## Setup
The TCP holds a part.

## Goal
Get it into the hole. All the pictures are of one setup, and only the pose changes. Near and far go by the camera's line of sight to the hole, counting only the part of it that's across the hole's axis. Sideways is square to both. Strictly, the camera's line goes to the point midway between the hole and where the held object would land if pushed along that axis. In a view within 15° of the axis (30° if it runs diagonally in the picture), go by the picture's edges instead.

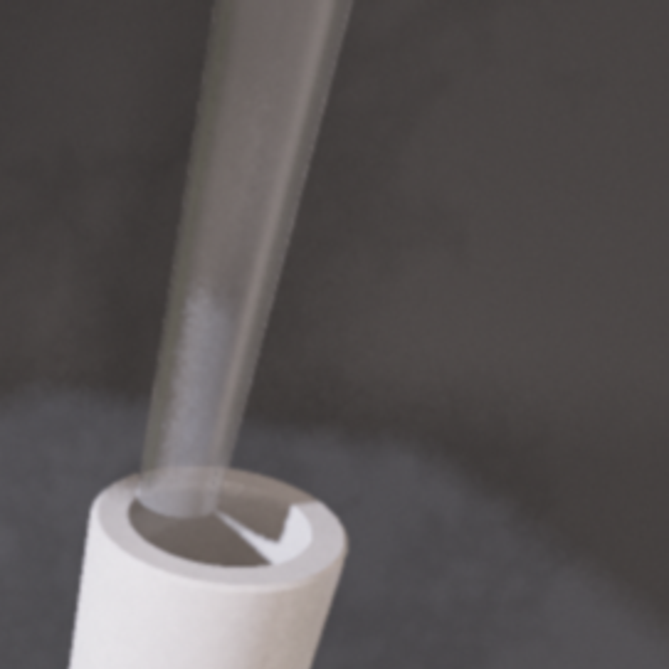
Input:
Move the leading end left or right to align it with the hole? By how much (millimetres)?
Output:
Right, 4 mm
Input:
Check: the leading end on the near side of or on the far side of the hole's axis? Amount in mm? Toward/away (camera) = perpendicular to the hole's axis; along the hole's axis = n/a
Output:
Far side, 3 mm
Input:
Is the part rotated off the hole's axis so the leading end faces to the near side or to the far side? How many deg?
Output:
0 degrees
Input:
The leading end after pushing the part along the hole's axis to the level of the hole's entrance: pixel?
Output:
[177, 499]

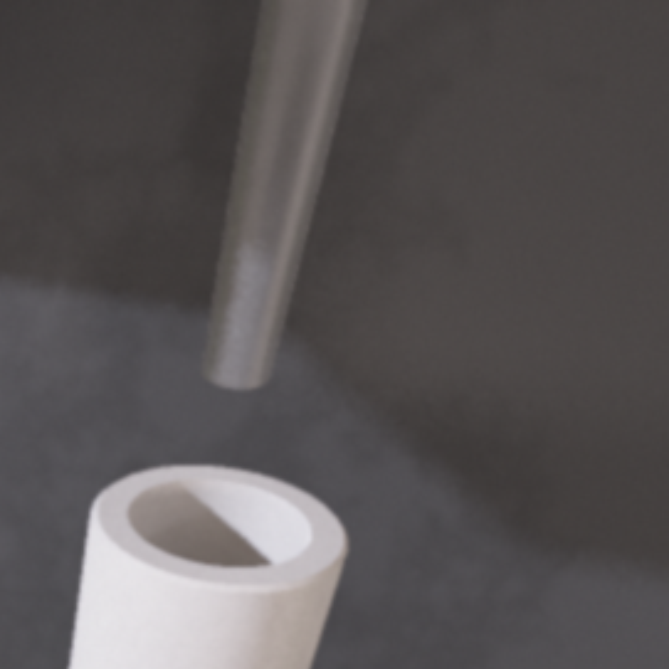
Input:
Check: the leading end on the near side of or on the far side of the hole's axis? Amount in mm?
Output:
Far side, 31 mm
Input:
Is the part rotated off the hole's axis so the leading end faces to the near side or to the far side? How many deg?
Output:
Far side, 4 degrees
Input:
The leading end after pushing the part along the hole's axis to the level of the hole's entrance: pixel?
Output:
[233, 382]

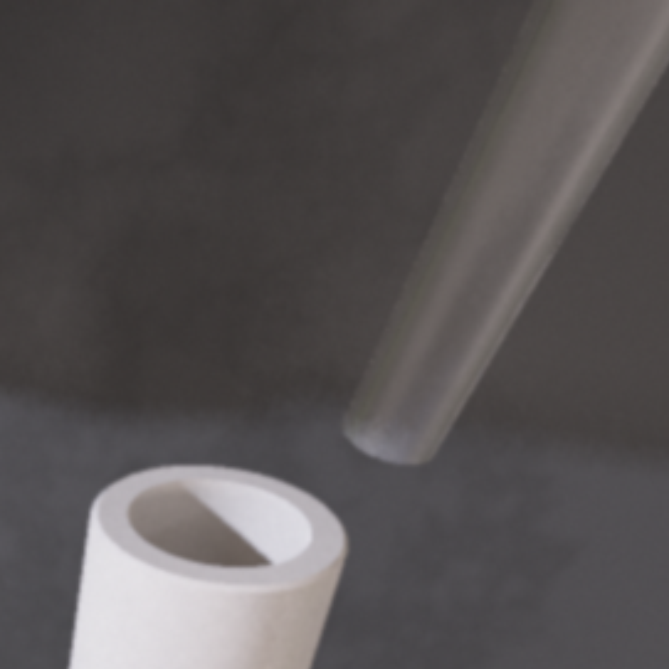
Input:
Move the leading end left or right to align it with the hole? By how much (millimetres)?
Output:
Left, 11 mm
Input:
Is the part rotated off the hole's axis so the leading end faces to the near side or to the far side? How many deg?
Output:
Far side, 4 degrees
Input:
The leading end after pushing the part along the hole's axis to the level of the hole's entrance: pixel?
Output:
[352, 545]

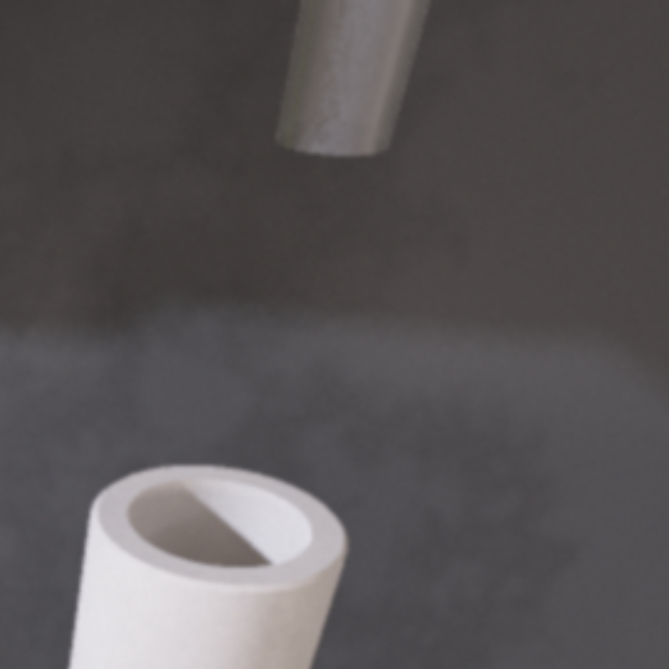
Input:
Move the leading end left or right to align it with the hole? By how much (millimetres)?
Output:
Left, 2 mm
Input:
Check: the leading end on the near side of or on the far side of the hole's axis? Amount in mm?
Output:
Near side, 1 mm
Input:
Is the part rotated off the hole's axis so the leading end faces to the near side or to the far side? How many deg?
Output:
0 degrees
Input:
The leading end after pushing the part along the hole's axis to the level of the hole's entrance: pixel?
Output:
[238, 529]

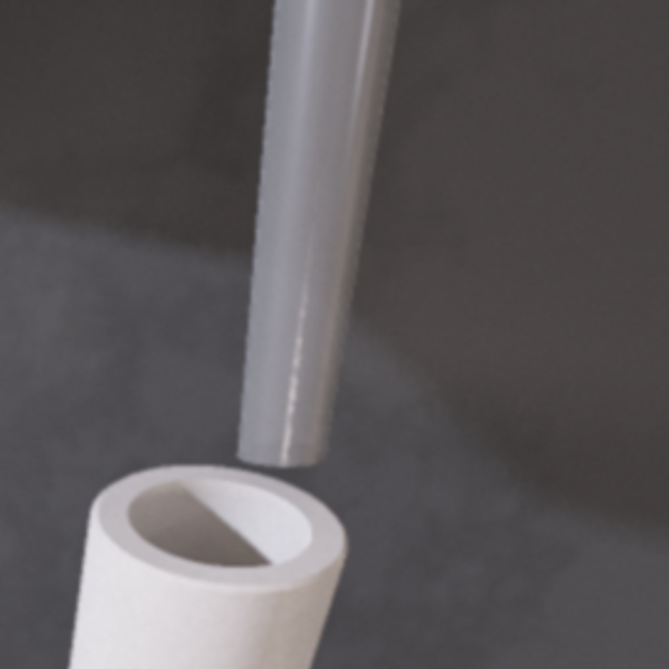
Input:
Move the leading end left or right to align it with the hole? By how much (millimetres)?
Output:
Left, 4 mm
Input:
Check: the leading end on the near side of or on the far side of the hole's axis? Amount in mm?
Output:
Far side, 6 mm
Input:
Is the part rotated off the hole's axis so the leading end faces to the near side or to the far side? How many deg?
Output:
Near side, 12 degrees
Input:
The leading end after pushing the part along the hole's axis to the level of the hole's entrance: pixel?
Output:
[270, 498]
